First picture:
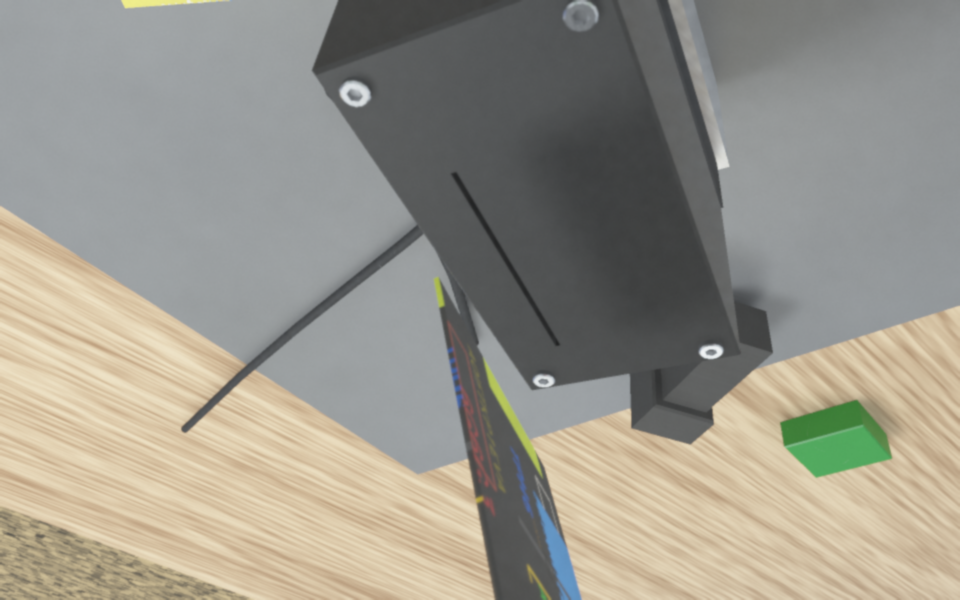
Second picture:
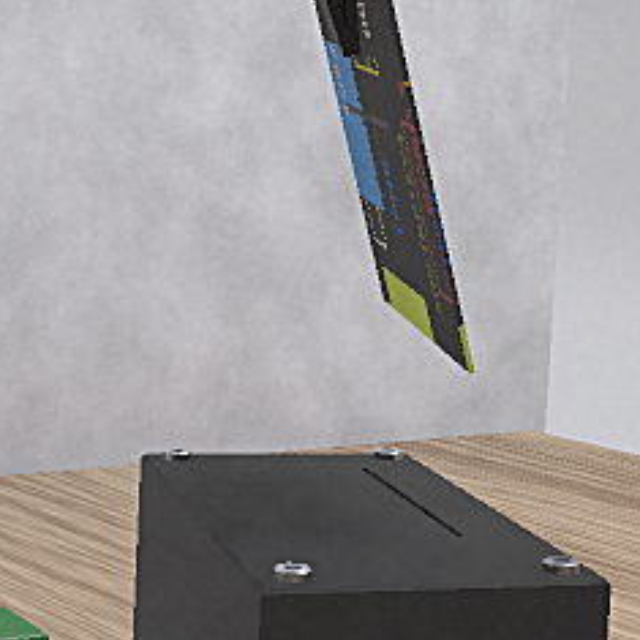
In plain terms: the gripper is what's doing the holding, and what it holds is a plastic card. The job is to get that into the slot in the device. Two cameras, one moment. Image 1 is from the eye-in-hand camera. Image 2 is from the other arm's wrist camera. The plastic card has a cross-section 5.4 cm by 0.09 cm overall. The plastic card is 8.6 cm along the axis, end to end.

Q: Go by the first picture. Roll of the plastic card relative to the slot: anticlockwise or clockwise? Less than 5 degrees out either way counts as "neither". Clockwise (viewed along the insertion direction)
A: neither
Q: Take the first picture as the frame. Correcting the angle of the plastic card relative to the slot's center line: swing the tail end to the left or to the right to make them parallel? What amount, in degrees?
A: 14 degrees left
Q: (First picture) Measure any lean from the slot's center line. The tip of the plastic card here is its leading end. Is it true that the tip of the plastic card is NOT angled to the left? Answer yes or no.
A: no
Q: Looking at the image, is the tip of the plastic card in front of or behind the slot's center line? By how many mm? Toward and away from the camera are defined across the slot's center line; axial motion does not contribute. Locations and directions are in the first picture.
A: 0.4 mm behind
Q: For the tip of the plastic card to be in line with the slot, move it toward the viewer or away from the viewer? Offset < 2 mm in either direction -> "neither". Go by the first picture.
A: neither
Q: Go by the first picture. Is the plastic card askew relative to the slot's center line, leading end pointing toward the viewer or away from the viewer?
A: Away
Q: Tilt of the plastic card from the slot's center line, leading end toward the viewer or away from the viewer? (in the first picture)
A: Away
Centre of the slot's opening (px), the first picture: x=511, y=268
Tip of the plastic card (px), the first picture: x=495, y=382
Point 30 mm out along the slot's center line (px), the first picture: x=500, y=392
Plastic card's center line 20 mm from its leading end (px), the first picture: x=516, y=467
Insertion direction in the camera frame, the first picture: [0.09, -0.77, 0.64]
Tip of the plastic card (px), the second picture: x=425, y=333
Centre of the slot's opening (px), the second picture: x=409, y=500
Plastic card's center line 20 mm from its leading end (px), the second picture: x=399, y=217
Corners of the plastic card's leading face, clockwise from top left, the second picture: x=385, y=302, x=390, y=300, x=472, y=370, x=466, y=372
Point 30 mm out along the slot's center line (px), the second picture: x=419, y=319
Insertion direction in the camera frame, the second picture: [-0.06, 0.99, 0.09]
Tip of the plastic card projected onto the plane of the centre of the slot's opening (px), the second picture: x=416, y=500
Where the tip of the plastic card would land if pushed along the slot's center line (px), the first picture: x=506, y=269
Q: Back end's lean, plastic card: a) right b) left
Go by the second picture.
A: b
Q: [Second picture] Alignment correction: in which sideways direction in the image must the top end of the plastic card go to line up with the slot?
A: Right
